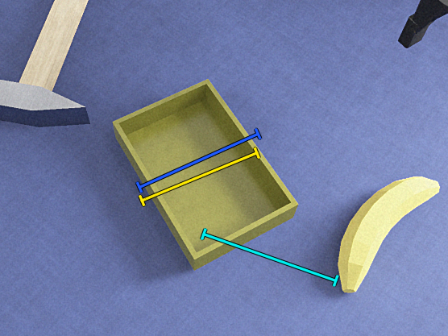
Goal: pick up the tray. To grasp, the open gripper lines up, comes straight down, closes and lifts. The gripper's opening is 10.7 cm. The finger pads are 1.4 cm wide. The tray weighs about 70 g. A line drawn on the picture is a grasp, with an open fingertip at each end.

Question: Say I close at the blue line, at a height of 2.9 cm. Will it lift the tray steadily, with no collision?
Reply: No.
